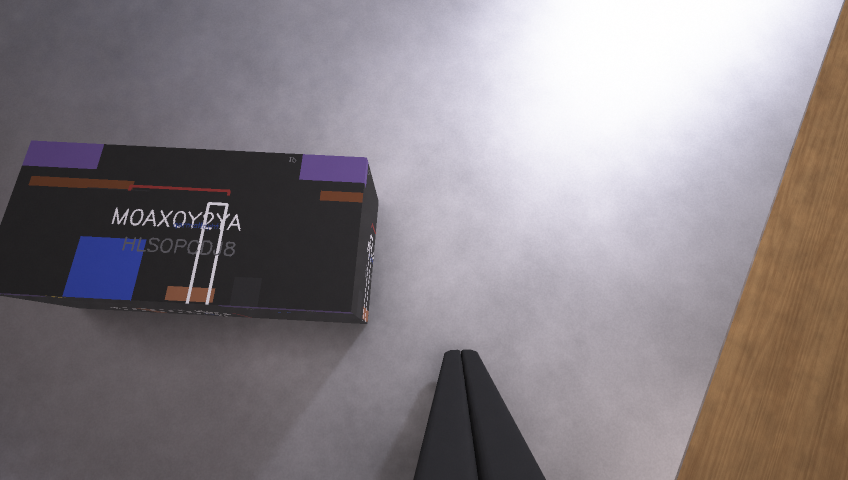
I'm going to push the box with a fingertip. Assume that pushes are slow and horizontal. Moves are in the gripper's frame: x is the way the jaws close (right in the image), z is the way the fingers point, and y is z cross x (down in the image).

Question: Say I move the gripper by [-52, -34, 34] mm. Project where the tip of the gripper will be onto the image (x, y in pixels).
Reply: [332, 237]

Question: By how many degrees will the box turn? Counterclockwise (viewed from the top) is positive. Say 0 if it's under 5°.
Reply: 7

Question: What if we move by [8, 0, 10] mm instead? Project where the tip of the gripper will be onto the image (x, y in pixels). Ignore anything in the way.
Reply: [476, 335]
